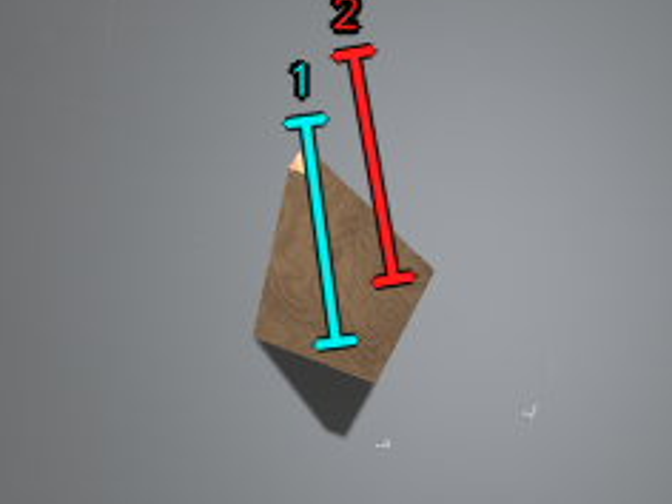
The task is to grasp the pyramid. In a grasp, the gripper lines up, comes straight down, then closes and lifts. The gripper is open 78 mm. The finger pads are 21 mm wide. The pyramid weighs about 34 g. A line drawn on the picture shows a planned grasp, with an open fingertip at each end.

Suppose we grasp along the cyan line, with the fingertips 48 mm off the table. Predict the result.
It's held firmly, and lifts cleanly.
